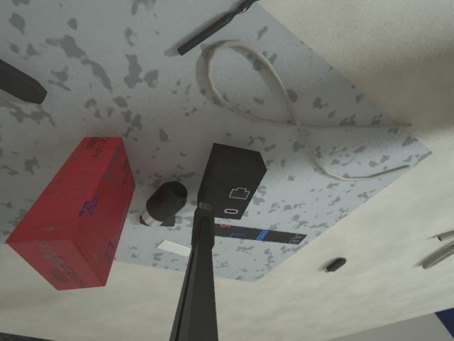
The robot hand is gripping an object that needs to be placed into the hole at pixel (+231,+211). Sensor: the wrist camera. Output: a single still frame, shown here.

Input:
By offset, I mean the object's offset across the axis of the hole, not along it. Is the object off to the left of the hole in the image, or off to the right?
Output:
It's off to the left.

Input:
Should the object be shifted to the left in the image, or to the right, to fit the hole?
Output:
It should be shifted to the right.

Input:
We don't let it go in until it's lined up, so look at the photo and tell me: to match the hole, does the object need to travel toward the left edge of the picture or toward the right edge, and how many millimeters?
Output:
Toward the right edge, 18.3 mm

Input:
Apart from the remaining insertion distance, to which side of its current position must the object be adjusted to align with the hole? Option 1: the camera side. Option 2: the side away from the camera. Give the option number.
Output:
2

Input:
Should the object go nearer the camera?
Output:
No
